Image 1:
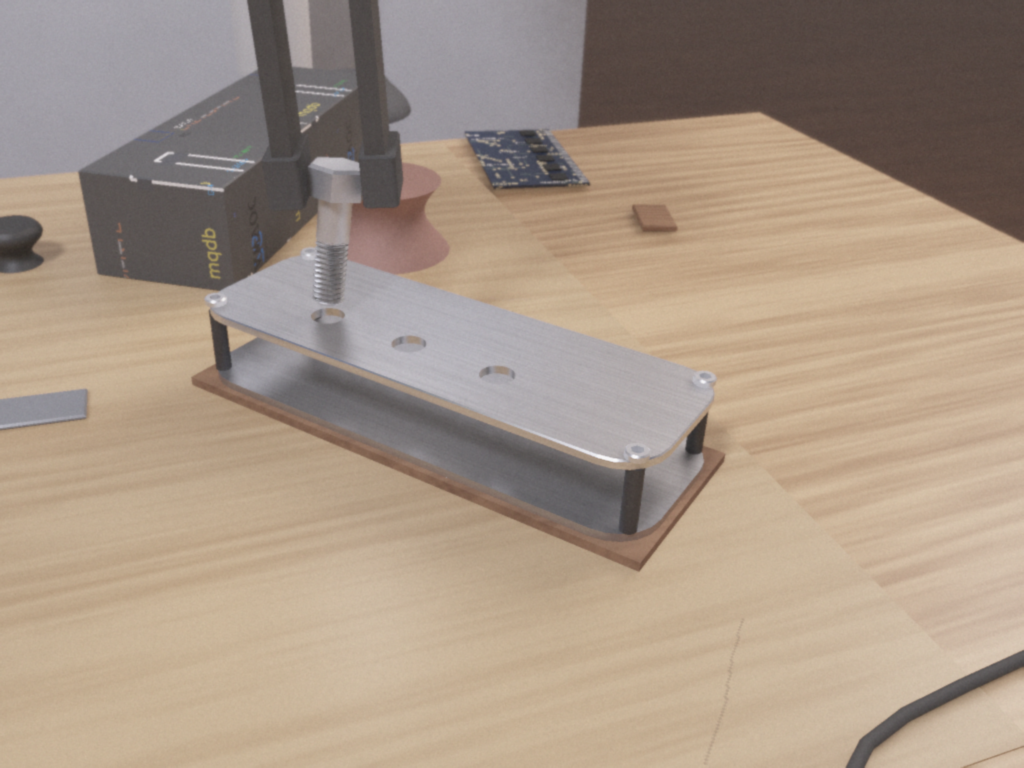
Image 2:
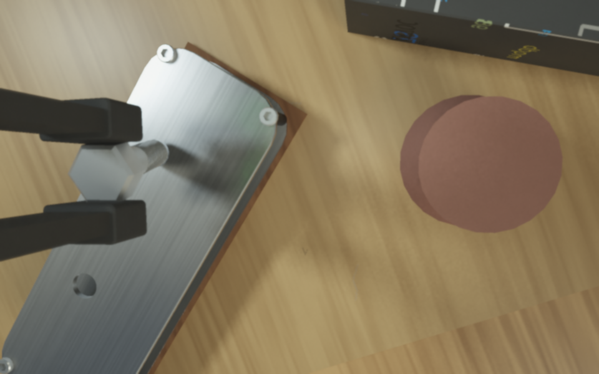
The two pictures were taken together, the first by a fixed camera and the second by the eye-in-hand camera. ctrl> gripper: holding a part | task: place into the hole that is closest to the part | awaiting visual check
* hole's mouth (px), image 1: (327, 315)
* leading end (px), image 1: (327, 300)
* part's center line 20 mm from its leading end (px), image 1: (332, 237)
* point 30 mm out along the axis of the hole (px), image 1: (322, 223)
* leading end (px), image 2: (154, 153)
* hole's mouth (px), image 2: (155, 153)
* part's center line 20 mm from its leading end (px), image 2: (132, 161)
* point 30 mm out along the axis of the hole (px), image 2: (109, 155)
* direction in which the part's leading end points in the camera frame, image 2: [0.03, -0.22, 0.98]
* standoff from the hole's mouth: 4.3 mm
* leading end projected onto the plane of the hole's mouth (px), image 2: (160, 152)
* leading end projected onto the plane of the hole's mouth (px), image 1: (328, 313)
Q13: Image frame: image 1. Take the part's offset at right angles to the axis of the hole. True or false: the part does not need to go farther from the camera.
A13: True
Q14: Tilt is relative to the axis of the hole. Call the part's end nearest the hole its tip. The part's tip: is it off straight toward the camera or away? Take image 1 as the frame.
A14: Toward, by 5°.
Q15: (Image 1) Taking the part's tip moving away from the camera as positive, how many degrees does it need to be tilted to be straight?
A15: 5°
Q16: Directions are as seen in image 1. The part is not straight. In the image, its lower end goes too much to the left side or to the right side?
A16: left
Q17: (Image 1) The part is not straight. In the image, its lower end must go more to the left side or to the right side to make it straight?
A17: right
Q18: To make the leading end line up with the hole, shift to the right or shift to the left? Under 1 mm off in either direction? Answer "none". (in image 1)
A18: none
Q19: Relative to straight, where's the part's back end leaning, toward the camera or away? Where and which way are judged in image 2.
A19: It's leaning toward the camera.
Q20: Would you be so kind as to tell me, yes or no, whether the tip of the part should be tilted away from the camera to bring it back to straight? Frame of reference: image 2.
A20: No
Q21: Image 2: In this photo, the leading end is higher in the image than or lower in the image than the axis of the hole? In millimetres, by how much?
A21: 0.0 mm
